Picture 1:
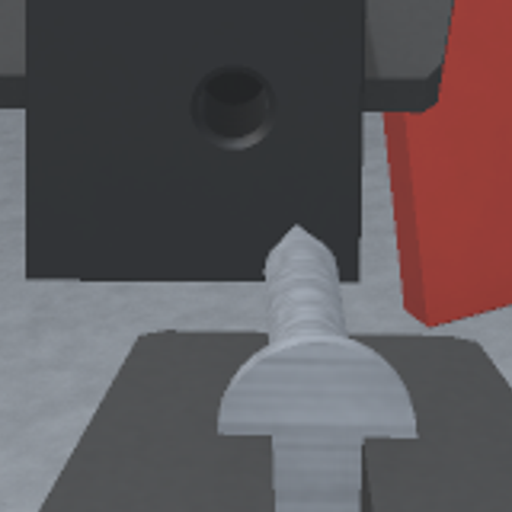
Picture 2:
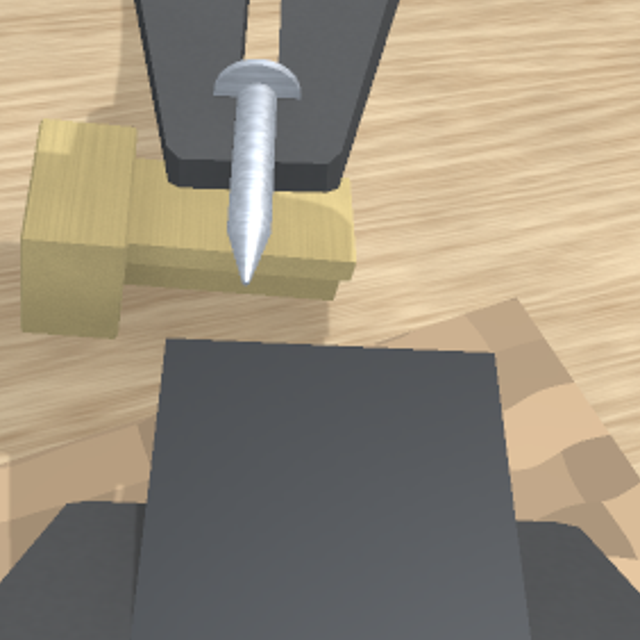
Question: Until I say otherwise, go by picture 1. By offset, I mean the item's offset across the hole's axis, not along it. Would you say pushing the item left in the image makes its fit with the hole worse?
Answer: No

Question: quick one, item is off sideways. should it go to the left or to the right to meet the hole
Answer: to the left

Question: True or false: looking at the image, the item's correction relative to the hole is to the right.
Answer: False

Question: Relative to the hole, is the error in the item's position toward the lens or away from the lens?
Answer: Away from the lens

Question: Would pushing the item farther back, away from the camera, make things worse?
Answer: Yes

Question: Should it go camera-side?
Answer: Yes.
